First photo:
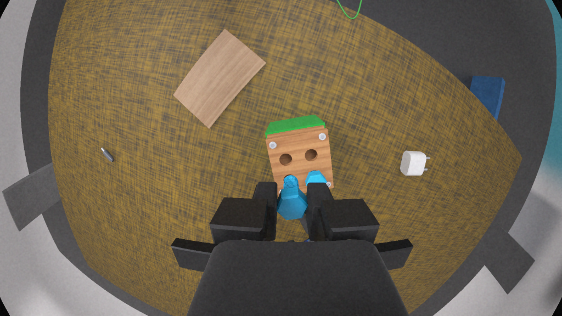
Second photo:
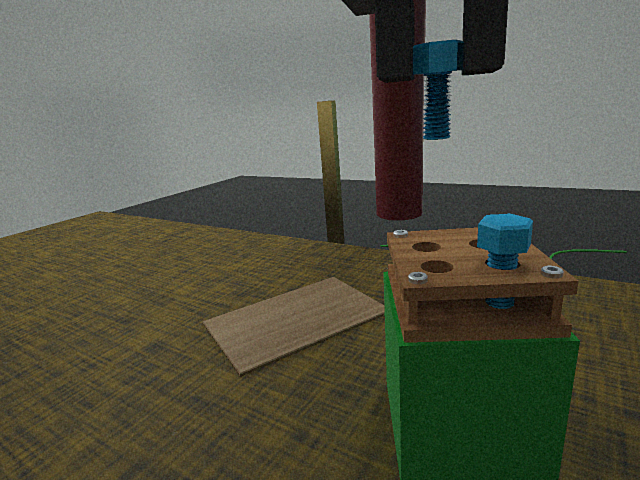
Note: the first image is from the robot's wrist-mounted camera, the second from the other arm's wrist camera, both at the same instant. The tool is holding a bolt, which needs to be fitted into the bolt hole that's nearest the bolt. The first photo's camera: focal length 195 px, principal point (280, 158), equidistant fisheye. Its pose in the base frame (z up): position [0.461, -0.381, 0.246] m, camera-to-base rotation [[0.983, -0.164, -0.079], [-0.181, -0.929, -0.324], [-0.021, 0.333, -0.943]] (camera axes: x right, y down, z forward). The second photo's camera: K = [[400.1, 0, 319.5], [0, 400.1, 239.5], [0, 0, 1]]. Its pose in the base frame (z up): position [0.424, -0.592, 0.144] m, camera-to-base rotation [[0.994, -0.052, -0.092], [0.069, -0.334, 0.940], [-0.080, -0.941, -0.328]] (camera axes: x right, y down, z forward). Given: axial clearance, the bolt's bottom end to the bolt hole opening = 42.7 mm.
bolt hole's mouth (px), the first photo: (285, 159)
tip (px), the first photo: (290, 181)
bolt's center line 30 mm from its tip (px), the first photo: (292, 207)
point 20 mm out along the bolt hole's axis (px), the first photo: (285, 168)
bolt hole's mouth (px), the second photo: (426, 246)
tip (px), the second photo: (436, 138)
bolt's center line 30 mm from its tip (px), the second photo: (438, 48)
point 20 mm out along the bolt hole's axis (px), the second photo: (426, 198)
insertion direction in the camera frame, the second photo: [0.08, 0.94, 0.33]
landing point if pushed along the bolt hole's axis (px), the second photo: (434, 247)
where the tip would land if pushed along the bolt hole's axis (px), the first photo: (289, 159)
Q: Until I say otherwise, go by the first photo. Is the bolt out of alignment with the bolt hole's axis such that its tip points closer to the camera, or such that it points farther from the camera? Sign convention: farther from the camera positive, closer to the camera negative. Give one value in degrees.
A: -1.4
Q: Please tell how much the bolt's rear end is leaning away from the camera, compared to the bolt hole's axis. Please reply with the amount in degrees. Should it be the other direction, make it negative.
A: +1.4
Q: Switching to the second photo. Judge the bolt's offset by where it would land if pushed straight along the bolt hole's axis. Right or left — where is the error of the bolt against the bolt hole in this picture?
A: Right
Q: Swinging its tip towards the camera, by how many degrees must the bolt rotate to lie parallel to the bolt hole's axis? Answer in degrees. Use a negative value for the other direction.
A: +1.4
